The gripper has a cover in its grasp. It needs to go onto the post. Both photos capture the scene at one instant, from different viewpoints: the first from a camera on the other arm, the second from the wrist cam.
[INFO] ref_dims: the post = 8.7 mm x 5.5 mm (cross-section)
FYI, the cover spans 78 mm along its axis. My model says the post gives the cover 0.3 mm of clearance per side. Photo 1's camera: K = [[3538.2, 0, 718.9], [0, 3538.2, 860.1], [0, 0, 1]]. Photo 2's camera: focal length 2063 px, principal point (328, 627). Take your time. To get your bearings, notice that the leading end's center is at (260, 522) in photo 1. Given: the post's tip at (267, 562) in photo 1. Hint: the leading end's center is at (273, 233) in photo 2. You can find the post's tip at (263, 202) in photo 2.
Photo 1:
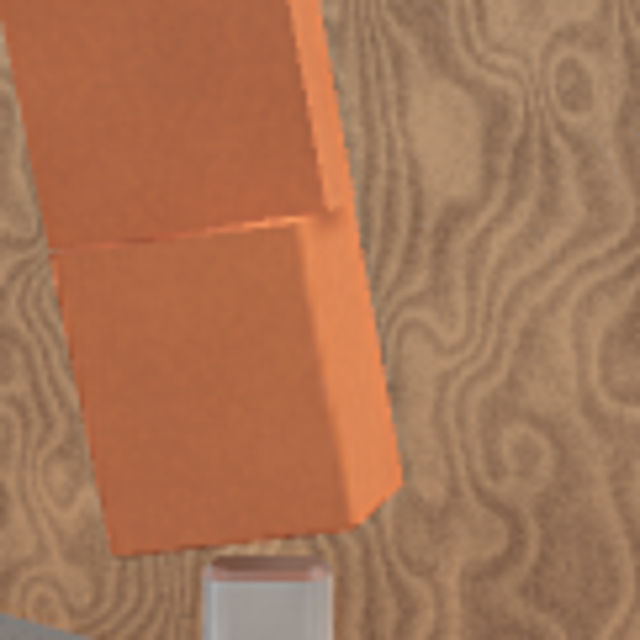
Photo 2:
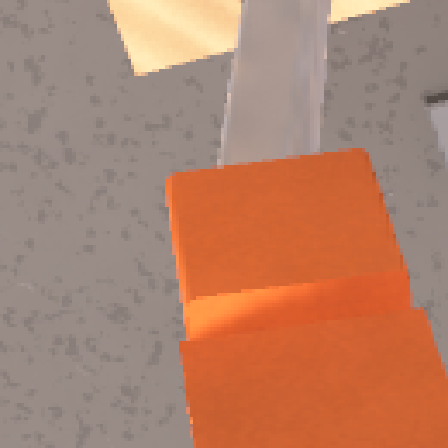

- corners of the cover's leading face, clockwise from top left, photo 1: (107, 561), (170, 513), (407, 484), (357, 531)
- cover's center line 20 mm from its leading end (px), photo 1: (203, 228)
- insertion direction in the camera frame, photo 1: [-0.02, 0.95, 0.32]
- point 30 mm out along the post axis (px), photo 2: (240, 402)
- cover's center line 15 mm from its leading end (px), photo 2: (296, 326)
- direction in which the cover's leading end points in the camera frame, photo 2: [-0.14, -0.64, 0.76]
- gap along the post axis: 2 mm
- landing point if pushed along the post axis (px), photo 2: (275, 219)
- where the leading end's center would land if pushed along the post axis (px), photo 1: (261, 555)

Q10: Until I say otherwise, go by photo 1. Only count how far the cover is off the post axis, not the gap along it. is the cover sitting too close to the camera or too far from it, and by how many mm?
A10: too far from the camera, 2 mm

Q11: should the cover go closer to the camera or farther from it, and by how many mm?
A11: closer to the camera, 2 mm

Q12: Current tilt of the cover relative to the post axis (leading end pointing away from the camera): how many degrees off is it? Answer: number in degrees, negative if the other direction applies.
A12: -3

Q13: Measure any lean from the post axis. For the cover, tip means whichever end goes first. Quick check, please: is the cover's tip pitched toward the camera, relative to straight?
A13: Yes

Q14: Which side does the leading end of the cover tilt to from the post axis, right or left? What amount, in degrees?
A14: 10° right

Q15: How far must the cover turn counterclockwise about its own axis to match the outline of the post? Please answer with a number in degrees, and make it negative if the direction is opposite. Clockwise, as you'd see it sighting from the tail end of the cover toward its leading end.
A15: 13

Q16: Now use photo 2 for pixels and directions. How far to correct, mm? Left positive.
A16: 1 mm
